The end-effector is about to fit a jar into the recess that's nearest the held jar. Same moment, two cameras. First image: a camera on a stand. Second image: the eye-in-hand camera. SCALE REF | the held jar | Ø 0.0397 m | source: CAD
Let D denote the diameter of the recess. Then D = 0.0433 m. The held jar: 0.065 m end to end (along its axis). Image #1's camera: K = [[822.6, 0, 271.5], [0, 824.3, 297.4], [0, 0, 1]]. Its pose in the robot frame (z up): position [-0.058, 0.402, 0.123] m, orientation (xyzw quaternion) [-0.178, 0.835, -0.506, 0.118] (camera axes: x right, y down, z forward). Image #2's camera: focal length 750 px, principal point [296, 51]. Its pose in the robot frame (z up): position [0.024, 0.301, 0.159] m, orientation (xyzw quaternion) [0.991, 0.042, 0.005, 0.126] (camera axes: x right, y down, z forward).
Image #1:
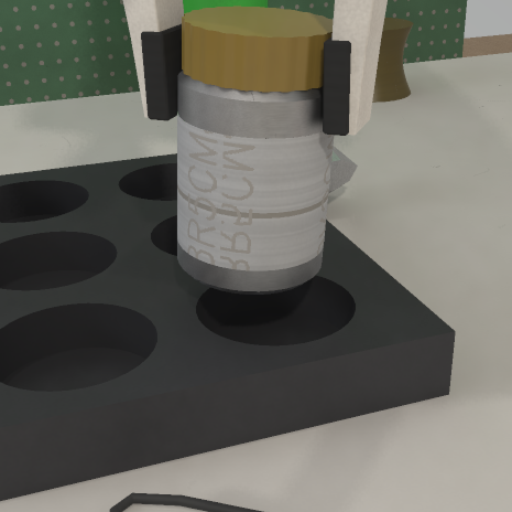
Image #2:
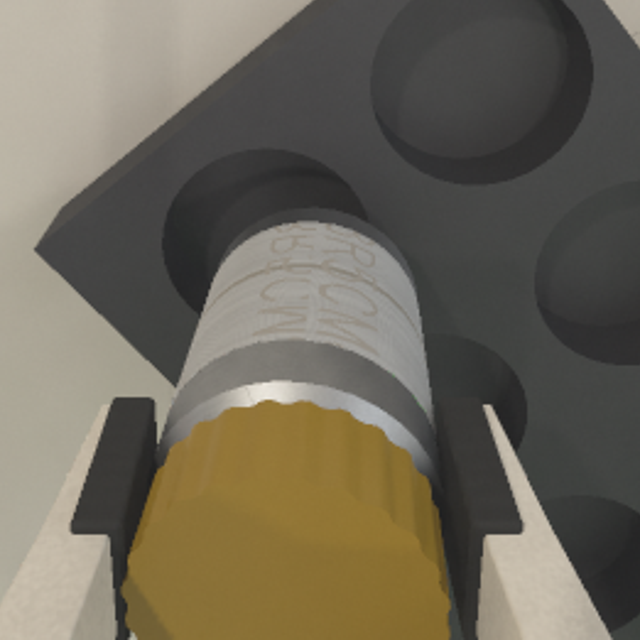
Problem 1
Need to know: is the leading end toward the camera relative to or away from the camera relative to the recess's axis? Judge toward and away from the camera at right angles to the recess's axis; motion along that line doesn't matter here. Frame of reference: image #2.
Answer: away
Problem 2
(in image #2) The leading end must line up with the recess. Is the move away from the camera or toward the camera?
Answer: toward
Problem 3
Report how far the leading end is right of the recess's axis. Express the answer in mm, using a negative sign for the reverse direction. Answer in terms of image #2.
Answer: 10
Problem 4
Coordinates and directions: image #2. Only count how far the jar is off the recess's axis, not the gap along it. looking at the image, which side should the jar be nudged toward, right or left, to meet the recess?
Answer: left
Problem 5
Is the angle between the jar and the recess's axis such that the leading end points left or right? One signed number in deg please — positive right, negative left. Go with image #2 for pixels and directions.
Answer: 4
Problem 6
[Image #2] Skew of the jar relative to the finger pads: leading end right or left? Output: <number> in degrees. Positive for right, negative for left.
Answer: 4
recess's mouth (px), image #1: [275, 305]
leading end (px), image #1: [249, 263]
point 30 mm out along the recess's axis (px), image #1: [274, 200]
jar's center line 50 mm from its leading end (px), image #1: [258, 81]
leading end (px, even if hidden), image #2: [314, 295]
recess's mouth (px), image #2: [267, 246]
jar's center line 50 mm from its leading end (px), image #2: [294, 506]
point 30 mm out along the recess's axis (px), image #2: [260, 336]
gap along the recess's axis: 8 mm
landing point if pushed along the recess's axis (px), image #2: [313, 272]
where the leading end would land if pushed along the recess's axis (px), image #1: [250, 290]
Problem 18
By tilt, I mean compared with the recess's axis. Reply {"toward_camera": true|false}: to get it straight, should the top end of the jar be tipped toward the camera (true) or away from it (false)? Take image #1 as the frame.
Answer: {"toward_camera": false}
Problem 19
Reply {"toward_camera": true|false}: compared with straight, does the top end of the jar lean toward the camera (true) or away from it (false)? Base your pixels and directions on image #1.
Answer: {"toward_camera": true}
